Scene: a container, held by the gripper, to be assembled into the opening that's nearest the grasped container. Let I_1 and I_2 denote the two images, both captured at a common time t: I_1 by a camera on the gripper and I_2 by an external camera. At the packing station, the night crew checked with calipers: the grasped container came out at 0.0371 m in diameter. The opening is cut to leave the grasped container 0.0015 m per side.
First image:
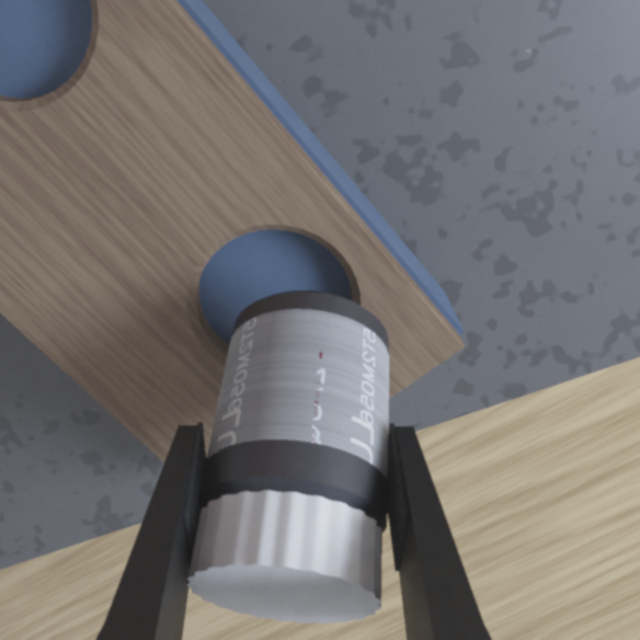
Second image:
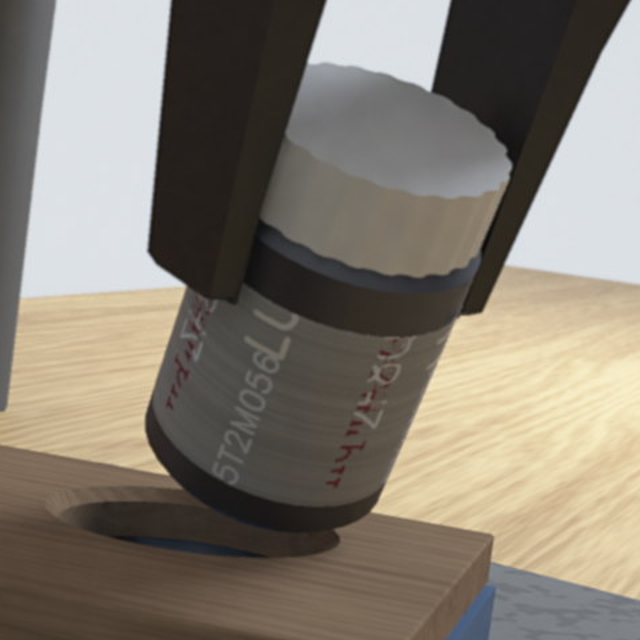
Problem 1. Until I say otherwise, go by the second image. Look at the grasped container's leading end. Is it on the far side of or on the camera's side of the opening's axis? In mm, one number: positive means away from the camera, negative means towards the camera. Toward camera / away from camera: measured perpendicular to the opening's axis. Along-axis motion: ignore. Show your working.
The second image: leading end at (260, 459), opening at (192, 519)
The first image: leading end at (311, 332), opening at (274, 306)
Let g be the gap along the axis, d the offset away from the second image's camera, and s the offset to the right in the second image
s ≈ 8.9 mm
In the second image it looks 10.2 mm out along the axis: 0.98 g + 0.21 d = 10.2
In the first image it looks 5.6 mm out along the axis: 0.45 g - 0.77 d + 0.45 s = 5.6
Solving: g = 9.6 mm, d = 3.6 mm
Answer: 3.6
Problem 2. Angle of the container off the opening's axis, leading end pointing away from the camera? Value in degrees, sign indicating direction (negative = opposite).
26
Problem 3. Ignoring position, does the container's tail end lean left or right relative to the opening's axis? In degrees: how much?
10° right
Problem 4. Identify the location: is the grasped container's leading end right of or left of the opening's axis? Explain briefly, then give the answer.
Leading end at (260, 459), opening at (192, 519)
Gap along the axis ≈ 9.7 mm
Pushed straight in, it lands at (252, 522)
Its miss has a component of 59.5 px right
Scale that way ≈ 6.71 px/mm
Offset = 59.5 / 6.71 = 8.9 mm
Answer: right
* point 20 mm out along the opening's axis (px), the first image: (270, 346)
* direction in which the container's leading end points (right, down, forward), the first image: [0.10, -0.72, 0.69]
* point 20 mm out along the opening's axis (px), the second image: (209, 386)
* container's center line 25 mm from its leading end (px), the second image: (311, 323)
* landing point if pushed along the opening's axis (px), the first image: (310, 314)
